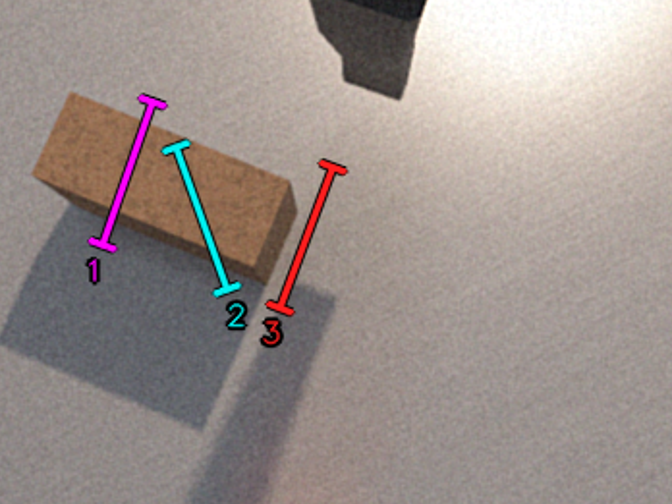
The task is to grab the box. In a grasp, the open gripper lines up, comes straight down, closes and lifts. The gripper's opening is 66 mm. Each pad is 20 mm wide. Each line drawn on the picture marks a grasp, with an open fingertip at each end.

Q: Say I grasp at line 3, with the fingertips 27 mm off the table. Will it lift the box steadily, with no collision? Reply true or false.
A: false
